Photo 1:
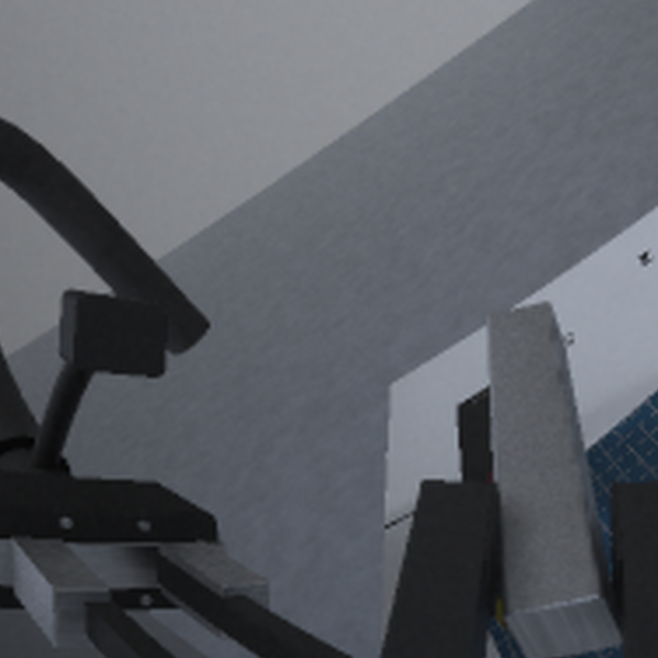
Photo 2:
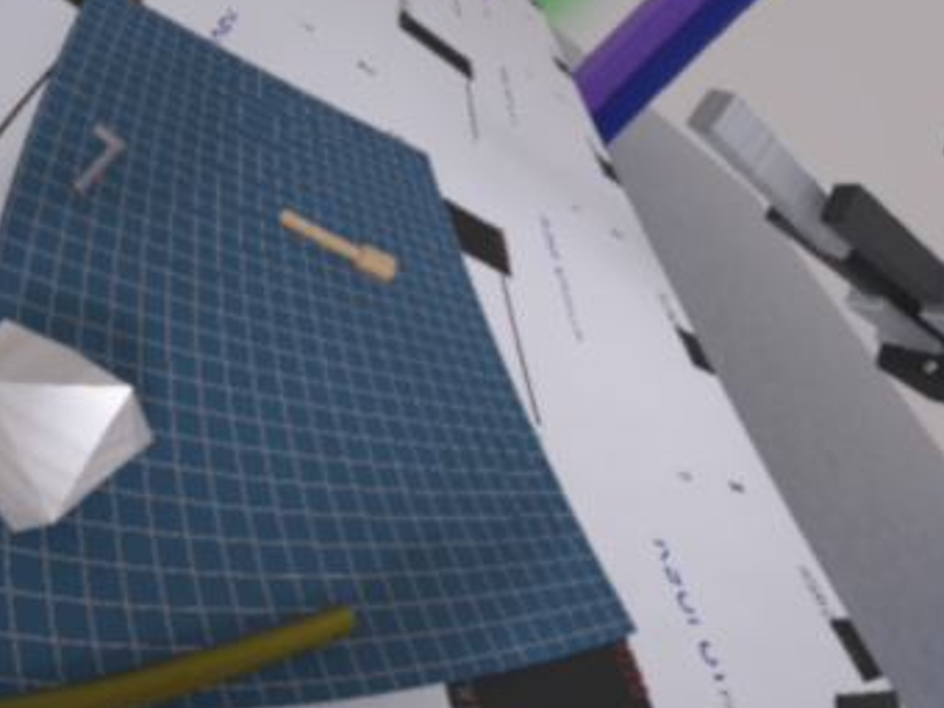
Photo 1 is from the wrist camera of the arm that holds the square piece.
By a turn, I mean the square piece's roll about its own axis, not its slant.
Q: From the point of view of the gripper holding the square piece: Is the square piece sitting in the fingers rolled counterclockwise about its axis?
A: Yes
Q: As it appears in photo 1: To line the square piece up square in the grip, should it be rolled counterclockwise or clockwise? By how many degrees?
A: 13° clockwise
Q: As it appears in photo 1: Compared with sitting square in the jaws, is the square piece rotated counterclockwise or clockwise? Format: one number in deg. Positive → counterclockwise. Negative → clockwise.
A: +13
